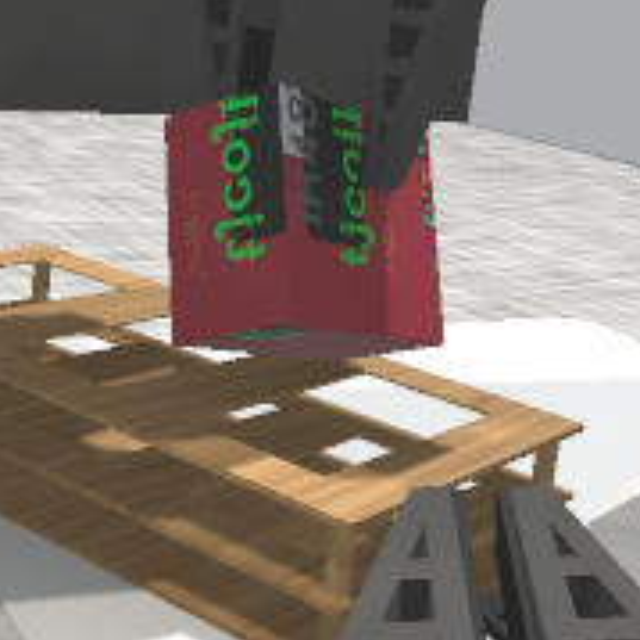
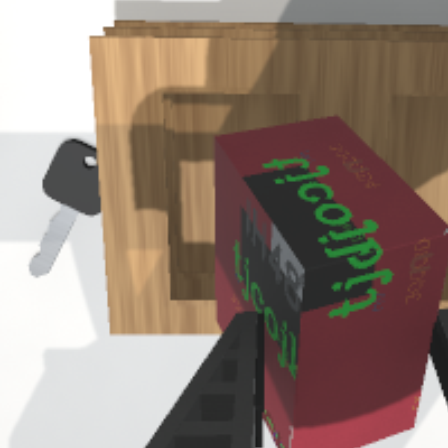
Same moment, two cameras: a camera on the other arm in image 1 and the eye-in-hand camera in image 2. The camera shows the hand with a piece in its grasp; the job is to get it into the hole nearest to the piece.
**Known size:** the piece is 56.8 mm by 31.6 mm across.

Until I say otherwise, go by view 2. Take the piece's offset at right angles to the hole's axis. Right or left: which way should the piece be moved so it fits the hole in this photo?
left
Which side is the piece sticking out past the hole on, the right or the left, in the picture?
right
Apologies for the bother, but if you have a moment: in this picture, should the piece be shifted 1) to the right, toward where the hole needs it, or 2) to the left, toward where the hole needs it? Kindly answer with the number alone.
2
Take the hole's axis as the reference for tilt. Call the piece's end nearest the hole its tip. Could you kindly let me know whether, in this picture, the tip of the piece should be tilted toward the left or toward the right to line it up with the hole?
The tip should be tilted toward the right.
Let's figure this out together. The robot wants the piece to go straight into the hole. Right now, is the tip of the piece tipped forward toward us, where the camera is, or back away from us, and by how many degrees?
Forward toward us, 12 degrees.
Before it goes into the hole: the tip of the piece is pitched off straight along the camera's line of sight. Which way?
Toward the lens
